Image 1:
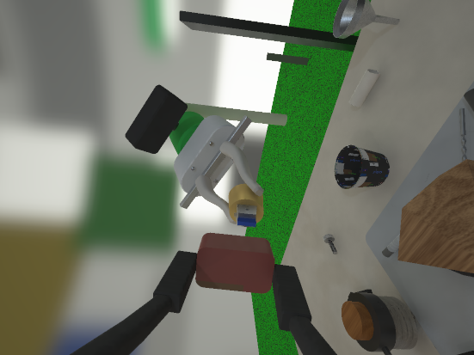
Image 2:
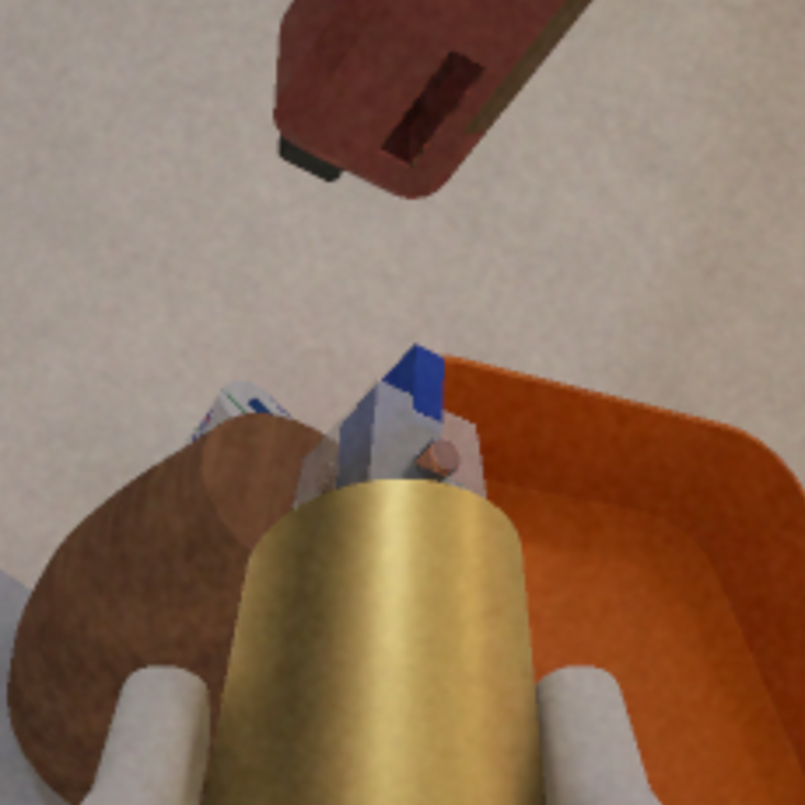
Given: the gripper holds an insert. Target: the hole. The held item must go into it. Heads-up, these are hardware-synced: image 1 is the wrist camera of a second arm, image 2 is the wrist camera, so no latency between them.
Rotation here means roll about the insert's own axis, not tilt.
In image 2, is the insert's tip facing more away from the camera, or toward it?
away
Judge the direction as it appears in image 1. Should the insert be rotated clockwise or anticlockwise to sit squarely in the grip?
clockwise
